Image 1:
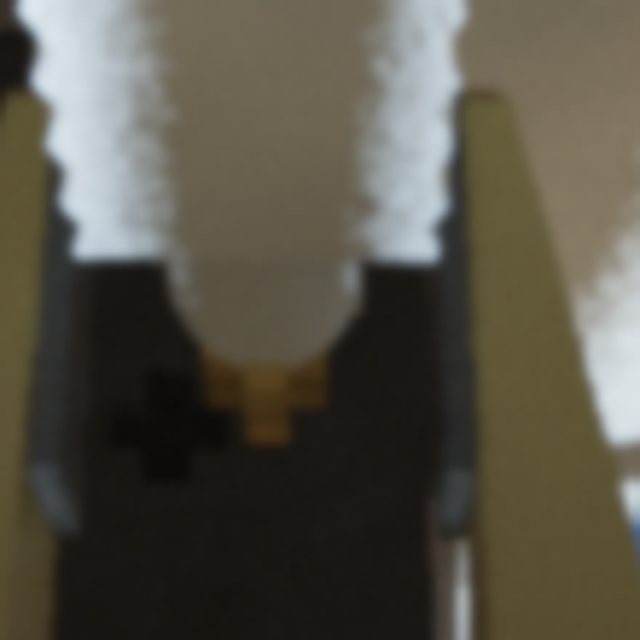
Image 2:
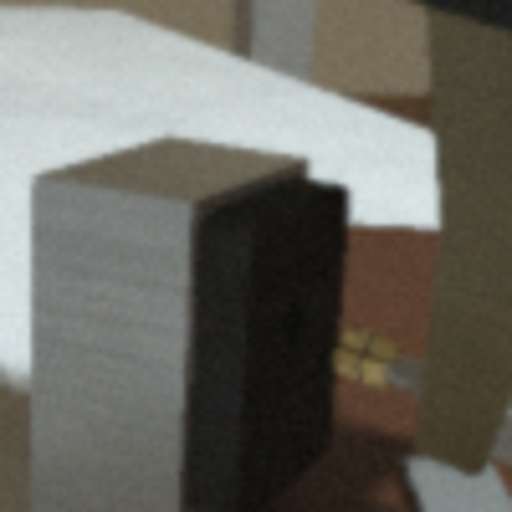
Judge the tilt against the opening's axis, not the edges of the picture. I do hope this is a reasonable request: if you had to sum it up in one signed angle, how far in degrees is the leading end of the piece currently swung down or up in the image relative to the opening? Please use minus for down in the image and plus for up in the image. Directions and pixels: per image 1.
-10°

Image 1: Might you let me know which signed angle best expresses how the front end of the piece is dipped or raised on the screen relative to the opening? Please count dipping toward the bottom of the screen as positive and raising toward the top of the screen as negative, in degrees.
+10°

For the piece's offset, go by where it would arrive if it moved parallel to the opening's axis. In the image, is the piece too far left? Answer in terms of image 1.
No

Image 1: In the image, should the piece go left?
Yes

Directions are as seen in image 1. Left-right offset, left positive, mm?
-7.1 mm
